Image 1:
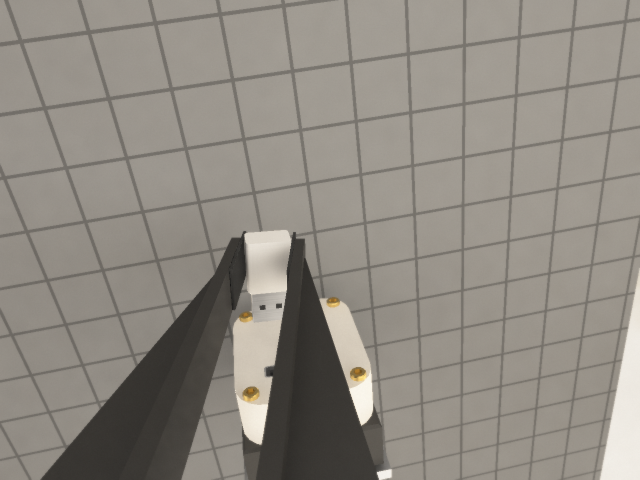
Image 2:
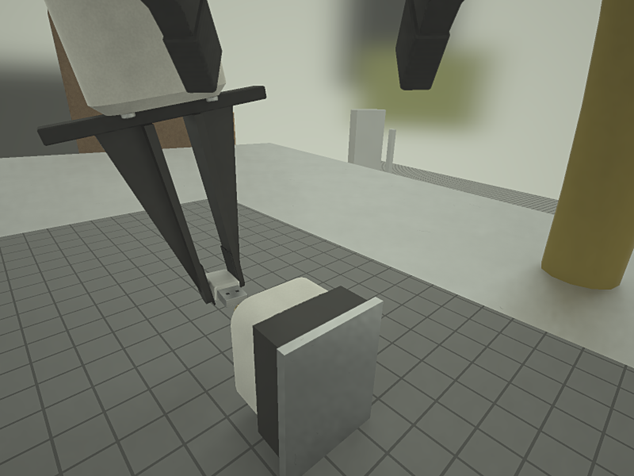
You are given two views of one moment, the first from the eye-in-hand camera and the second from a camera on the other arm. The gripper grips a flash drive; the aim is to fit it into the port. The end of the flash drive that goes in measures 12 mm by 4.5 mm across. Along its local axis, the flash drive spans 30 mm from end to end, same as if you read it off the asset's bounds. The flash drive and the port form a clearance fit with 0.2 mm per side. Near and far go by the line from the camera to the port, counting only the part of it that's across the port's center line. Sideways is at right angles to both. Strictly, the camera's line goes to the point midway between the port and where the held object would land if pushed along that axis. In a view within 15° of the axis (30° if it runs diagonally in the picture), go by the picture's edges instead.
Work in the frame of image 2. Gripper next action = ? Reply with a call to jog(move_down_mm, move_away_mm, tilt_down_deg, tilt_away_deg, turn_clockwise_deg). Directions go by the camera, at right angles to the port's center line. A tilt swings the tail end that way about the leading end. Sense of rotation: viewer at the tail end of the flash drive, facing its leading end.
jog(-1.2, 0.9, 5, -3, 2)
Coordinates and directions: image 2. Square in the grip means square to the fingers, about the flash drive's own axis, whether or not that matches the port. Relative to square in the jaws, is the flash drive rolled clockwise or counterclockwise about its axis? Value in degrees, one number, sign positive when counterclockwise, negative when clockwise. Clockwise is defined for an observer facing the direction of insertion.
13
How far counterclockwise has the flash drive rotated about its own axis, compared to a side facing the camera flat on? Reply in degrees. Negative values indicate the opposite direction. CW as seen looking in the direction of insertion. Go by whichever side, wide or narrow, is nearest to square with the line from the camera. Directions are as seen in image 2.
33
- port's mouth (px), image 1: (283, 369)
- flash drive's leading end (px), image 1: (270, 317)
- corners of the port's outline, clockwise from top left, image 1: (265, 367), (299, 361), (301, 370), (266, 377)
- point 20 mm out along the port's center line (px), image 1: (276, 322)
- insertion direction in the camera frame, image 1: [0.09, 0.89, 0.45]
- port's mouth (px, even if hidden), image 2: (264, 319)
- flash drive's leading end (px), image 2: (237, 301)
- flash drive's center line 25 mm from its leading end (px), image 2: (218, 281)
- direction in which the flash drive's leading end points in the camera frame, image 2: [0.59, 0.32, -0.74]
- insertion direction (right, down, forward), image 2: [0.66, 0.30, -0.69]
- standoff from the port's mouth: 22.4 mm
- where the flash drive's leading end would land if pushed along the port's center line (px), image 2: (261, 321)
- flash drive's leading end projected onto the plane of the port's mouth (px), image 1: (279, 369)
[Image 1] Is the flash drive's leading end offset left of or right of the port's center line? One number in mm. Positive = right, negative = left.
-1.6
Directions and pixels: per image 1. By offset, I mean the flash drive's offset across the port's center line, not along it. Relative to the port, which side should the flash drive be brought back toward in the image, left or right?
Right
